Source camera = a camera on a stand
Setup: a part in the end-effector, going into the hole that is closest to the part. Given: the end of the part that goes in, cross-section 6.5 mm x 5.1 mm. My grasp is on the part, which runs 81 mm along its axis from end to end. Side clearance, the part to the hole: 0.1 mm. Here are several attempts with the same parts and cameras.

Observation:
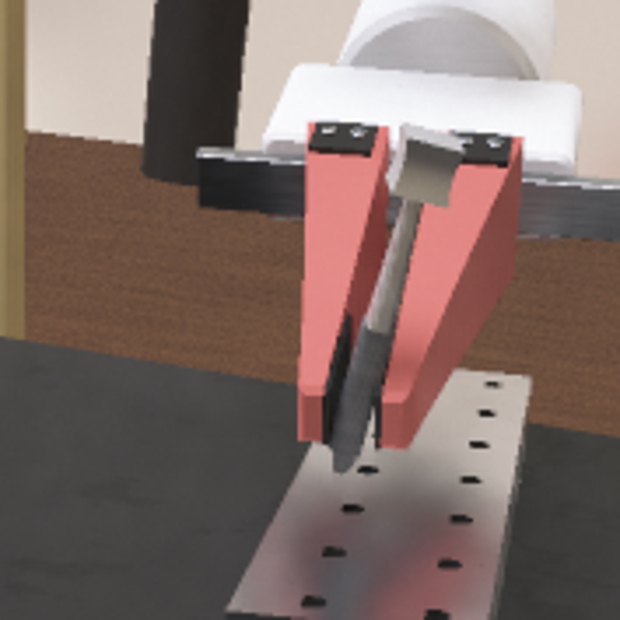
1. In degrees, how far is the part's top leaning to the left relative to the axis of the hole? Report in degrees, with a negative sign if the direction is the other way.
-12
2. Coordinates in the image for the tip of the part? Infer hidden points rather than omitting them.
[337, 470]
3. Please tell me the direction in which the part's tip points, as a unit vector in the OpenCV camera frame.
[-0.26, 0.89, 0.37]
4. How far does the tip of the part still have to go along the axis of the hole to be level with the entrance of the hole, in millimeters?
10 mm

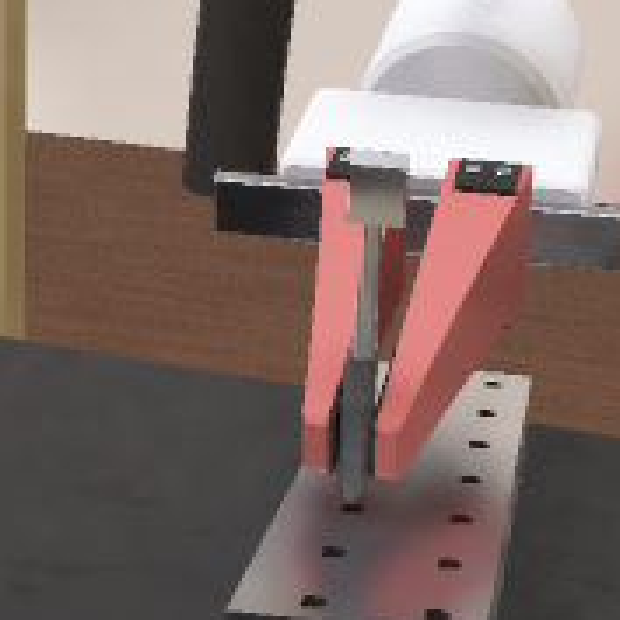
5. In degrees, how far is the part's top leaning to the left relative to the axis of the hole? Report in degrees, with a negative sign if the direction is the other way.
-1
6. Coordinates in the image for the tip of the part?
[349, 499]
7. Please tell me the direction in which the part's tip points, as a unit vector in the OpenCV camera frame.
[-0.09, 0.92, 0.38]
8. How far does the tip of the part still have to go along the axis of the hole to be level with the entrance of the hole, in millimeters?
3 mm

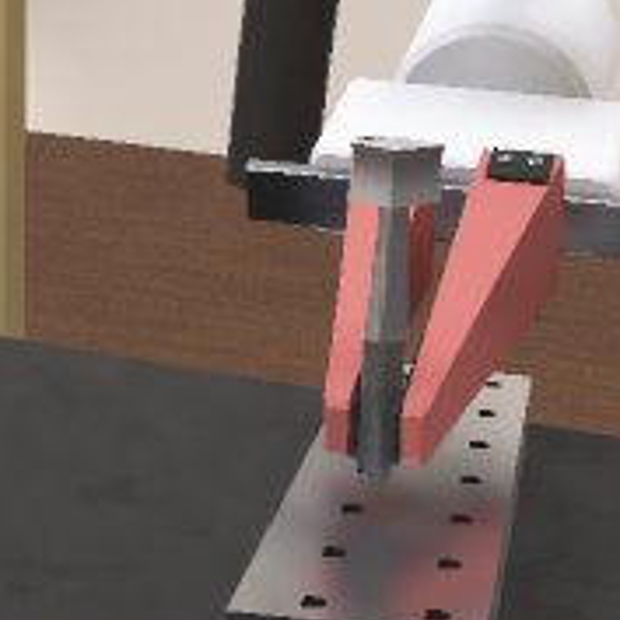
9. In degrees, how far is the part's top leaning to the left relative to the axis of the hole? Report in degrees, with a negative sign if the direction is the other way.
0
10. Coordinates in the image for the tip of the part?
[375, 485]
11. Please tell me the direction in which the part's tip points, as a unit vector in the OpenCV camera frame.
[-0.07, 0.94, 0.35]
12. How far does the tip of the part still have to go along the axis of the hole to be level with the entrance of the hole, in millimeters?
5 mm

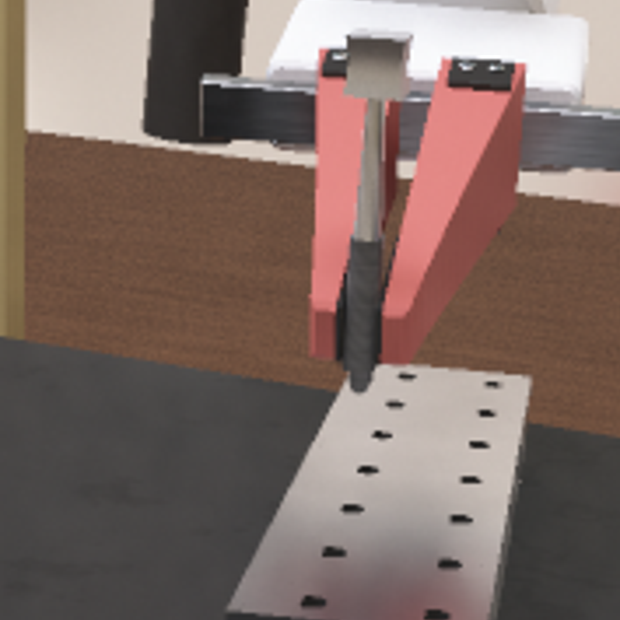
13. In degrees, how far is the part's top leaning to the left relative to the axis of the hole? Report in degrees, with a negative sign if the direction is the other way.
0
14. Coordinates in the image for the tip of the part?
[357, 391]
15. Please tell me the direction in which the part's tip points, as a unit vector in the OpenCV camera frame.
[-0.07, 0.94, 0.35]
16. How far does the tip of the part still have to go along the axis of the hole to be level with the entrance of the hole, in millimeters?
29 mm

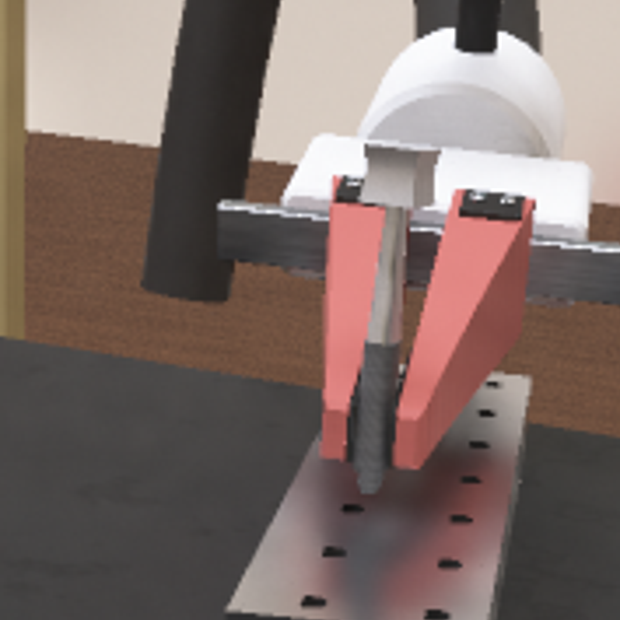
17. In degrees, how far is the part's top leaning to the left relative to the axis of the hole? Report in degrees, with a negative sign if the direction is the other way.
-2
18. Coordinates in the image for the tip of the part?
[367, 492]
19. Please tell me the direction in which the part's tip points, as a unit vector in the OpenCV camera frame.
[-0.10, 0.96, 0.25]
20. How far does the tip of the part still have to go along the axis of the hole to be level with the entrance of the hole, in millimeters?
4 mm

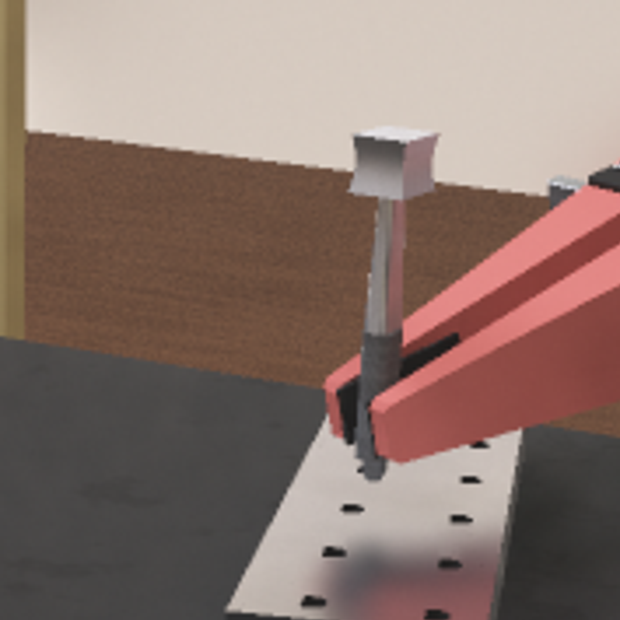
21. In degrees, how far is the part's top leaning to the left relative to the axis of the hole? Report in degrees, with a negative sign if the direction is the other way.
0
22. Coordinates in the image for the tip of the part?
[372, 479]
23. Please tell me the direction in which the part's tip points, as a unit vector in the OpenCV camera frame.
[-0.07, 0.94, 0.35]
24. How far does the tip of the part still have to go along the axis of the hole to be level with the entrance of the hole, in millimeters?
8 mm

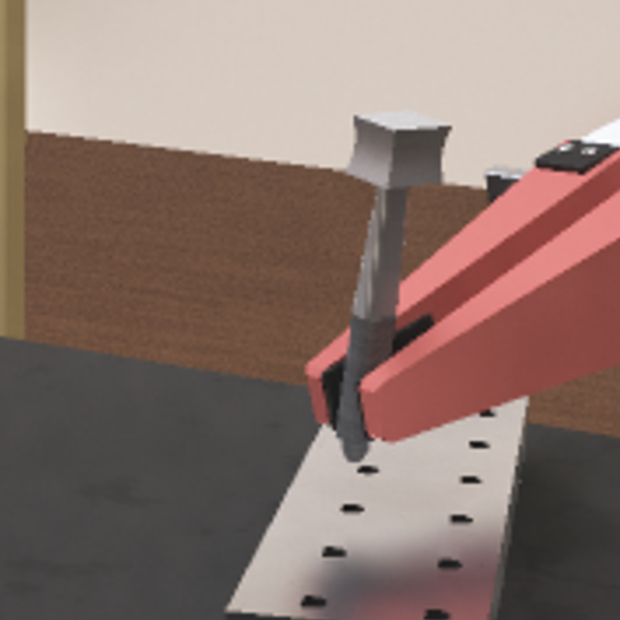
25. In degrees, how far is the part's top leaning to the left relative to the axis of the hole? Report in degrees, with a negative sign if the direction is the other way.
-4
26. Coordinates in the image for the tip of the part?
[353, 459]
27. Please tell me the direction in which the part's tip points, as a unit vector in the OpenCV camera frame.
[-0.14, 0.90, 0.41]
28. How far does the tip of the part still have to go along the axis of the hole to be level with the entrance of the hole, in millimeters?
12 mm

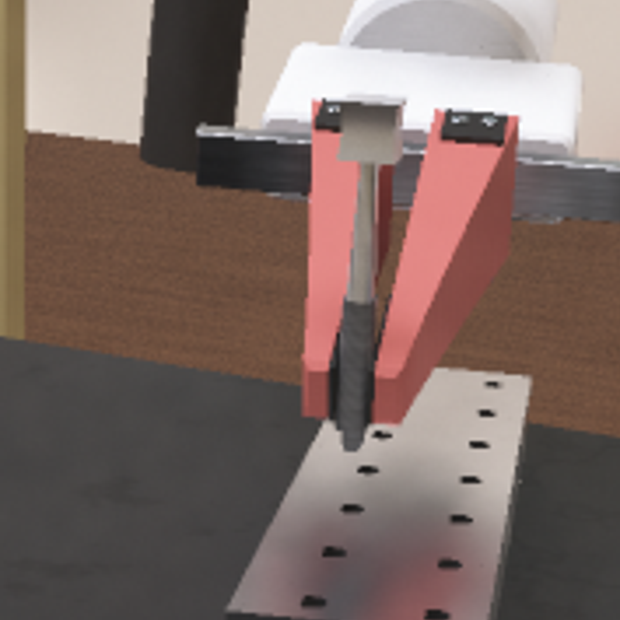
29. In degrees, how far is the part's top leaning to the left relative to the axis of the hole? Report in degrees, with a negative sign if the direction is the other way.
0
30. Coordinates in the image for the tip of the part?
[350, 450]
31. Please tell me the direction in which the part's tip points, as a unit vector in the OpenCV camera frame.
[-0.07, 0.94, 0.33]
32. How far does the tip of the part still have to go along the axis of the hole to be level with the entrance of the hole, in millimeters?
15 mm
